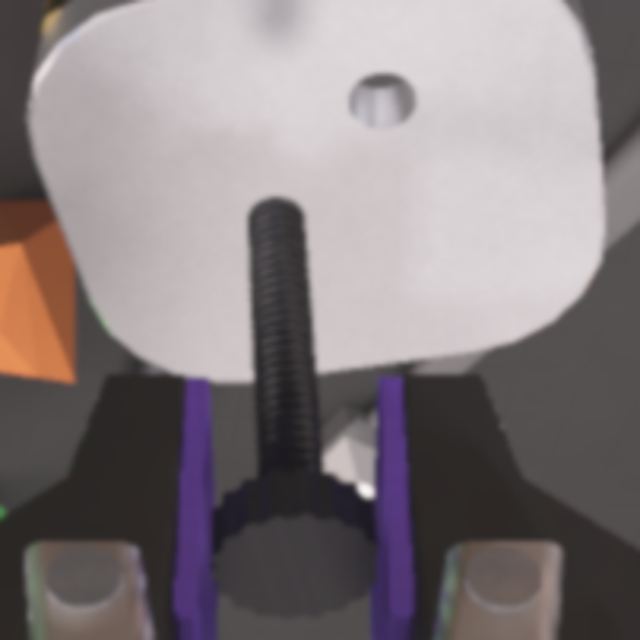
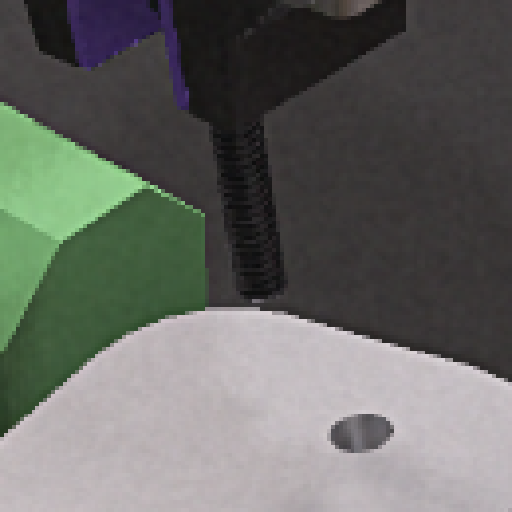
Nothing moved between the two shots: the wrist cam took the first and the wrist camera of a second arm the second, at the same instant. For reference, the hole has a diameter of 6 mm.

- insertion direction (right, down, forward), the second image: [0.16, 0.86, 0.49]
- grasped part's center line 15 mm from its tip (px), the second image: x=240, y=154

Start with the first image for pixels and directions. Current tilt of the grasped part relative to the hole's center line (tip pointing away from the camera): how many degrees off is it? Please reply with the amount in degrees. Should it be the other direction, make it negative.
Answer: -1

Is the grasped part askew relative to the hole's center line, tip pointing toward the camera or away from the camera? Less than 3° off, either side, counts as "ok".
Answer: ok
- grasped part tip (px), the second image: x=260, y=288
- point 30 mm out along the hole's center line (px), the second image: x=317, y=159
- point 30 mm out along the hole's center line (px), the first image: x=395, y=344

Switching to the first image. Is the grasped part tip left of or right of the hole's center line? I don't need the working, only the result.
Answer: left

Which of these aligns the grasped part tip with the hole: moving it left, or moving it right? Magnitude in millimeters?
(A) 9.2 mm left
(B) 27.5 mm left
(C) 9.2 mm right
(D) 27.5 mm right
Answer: C
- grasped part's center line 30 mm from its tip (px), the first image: x=292, y=498
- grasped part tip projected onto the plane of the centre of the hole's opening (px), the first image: x=277, y=115

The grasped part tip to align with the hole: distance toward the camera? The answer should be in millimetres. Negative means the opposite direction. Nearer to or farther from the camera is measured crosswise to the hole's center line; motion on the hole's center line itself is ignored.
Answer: +1.2
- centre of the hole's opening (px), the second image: x=361, y=432
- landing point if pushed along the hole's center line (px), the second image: x=281, y=406
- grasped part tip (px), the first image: x=276, y=217

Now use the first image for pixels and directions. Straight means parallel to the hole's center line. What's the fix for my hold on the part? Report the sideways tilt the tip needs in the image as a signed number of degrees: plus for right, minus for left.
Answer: 3°

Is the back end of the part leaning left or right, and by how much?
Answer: Right, 3°
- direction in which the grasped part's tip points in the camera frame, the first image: [-0.05, -0.77, 0.63]
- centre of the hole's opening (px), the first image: x=382, y=101
